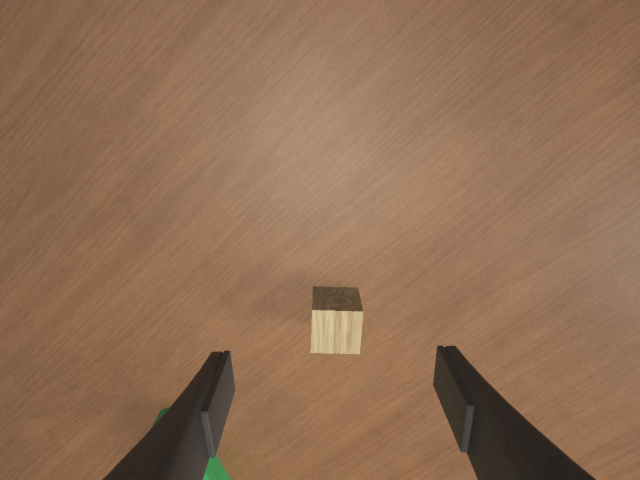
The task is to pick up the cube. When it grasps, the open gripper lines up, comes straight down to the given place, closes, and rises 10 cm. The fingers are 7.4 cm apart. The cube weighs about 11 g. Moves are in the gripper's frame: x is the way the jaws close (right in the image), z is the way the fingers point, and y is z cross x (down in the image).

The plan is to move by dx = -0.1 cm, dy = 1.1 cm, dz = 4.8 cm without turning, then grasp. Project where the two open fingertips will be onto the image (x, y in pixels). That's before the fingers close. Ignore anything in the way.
[254, 322] and [401, 319]

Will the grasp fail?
Yes

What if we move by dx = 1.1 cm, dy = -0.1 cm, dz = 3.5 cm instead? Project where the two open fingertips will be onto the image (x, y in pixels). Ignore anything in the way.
[274, 315] and [435, 311]

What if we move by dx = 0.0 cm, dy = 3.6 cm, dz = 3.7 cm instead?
[257, 378] and [406, 374]

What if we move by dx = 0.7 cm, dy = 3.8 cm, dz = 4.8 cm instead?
[275, 366] and [414, 362]

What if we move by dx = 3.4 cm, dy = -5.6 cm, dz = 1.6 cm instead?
[321, 210] and [529, 204]

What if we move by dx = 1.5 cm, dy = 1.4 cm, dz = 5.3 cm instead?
[288, 321] and [430, 317]

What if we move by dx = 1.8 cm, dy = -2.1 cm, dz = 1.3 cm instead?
[280, 300] and [475, 295]
